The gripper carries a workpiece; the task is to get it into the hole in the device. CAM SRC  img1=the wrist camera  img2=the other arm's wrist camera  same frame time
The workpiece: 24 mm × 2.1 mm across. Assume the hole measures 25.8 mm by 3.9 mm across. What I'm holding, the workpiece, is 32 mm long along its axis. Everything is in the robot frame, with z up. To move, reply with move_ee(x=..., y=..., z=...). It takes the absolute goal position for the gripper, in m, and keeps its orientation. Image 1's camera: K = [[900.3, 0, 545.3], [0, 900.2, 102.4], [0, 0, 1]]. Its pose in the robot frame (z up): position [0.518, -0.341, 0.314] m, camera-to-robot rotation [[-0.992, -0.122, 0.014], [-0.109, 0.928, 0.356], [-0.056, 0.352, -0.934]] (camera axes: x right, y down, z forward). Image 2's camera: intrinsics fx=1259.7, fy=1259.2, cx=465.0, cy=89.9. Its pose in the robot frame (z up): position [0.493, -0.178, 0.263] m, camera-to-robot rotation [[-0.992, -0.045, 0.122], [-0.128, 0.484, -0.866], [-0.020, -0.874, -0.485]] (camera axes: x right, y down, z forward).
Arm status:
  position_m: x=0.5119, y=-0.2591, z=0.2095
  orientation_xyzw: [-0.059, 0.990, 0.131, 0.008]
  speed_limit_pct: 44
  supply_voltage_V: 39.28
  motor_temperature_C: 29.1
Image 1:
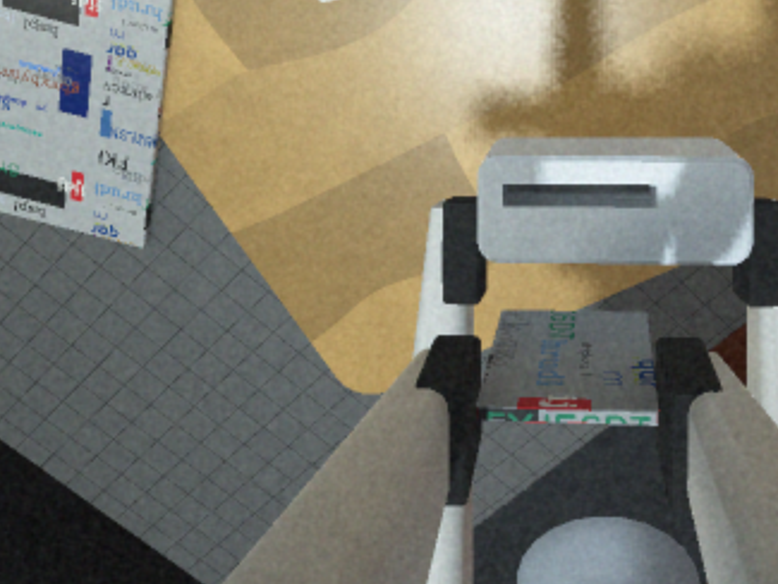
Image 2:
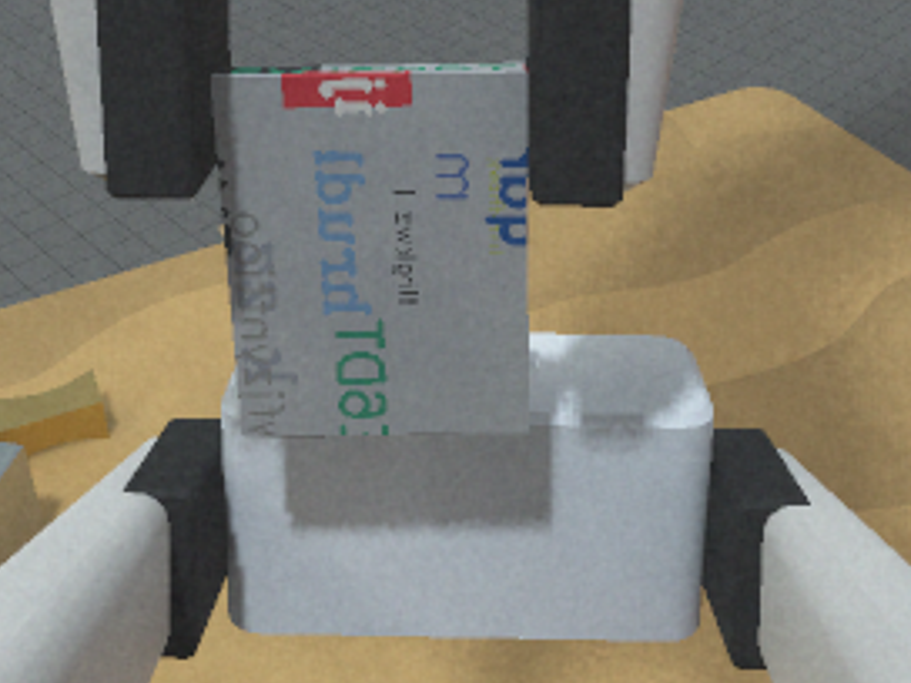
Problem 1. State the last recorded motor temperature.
29.1 C
